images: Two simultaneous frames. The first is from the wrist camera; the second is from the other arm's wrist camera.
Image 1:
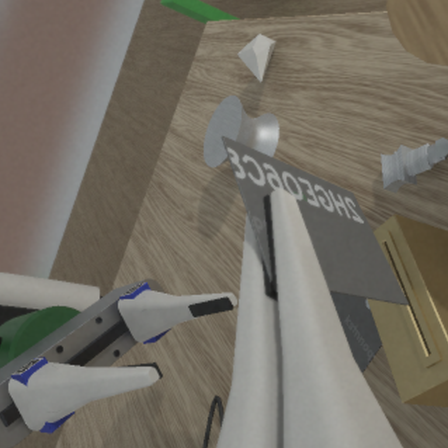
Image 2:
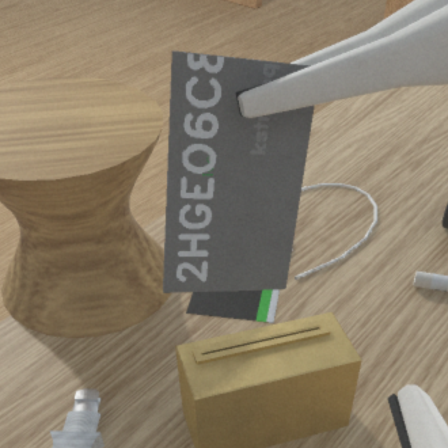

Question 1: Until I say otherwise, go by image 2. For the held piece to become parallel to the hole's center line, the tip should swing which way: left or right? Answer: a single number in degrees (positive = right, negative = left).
6

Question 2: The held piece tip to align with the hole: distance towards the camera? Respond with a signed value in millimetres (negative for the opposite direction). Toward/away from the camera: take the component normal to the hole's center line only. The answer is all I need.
7.5

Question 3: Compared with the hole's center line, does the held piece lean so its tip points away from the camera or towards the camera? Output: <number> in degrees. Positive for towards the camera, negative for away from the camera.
16

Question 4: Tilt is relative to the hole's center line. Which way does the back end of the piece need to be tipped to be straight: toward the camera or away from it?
The back end needs to be tipped toward the camera.
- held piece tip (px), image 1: [378, 245]
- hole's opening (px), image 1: [404, 293]
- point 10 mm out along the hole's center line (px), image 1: [387, 289]
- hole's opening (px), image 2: [262, 339]
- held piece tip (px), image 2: [226, 290]
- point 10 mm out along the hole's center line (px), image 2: [263, 322]
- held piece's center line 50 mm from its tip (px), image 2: [238, 167]
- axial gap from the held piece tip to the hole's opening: 20.9 mm
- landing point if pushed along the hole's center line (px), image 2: [227, 327]
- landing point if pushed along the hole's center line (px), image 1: [413, 254]
